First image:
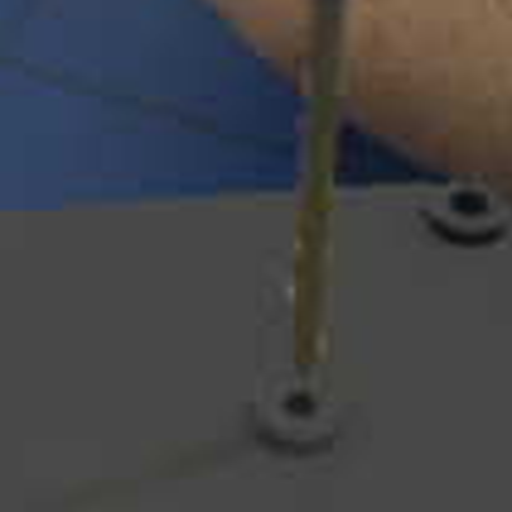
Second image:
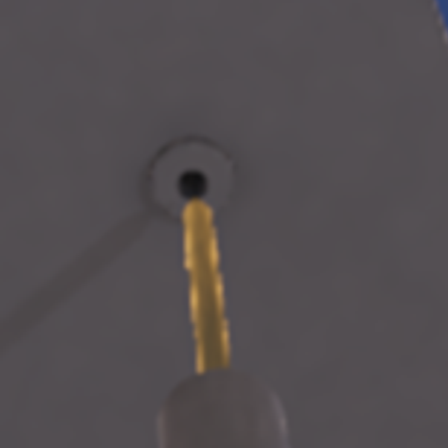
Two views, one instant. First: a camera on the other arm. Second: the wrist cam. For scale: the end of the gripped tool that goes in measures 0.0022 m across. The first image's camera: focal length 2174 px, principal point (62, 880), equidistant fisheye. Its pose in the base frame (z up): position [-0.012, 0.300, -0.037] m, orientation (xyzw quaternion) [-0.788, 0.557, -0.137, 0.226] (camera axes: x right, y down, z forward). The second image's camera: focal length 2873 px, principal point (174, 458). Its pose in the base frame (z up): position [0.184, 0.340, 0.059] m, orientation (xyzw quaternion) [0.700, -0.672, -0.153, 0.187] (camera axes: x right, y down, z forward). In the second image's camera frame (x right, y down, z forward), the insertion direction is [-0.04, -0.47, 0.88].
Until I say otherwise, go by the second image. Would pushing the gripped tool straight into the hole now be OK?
Yes. It's lined up and straight, so guide it straight in.
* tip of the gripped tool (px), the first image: (302, 380)
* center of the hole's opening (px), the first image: (300, 404)
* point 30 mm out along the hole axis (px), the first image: (321, 91)
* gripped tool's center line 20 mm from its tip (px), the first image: (316, 176)
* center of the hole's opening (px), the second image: (192, 185)
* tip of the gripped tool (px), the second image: (195, 199)
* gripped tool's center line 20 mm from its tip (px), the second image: (207, 305)
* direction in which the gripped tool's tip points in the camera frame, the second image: [-0.04, -0.47, 0.88]
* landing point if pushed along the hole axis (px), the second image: (193, 186)
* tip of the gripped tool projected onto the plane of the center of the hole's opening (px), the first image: (300, 405)
